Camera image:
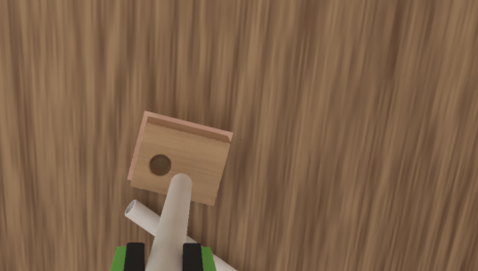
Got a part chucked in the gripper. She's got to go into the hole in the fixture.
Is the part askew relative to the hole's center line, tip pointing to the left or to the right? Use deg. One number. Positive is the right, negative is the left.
3

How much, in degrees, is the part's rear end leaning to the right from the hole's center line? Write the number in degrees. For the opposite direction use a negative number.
-3

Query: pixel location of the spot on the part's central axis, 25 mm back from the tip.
[179, 195]

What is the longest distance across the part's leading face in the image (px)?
22

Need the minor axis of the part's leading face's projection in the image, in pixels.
21

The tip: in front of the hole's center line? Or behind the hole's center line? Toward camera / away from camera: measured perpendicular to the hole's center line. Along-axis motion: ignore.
behind

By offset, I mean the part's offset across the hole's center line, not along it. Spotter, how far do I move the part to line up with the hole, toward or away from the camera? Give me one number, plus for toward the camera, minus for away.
+6 mm

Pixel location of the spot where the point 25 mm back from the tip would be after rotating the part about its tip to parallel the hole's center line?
[182, 202]

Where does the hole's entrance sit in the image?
[160, 165]

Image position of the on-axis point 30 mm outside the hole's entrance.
[159, 185]

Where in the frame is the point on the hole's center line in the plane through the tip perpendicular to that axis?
[160, 171]

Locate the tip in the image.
[181, 184]

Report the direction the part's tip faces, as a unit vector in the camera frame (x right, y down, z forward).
[0.02, -0.04, 1.00]

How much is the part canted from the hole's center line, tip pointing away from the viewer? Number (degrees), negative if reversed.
6

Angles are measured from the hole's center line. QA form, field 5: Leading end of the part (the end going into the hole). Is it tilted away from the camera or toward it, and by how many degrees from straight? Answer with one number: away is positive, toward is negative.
6°

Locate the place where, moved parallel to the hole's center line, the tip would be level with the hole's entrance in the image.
[180, 178]

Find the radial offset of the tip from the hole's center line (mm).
12
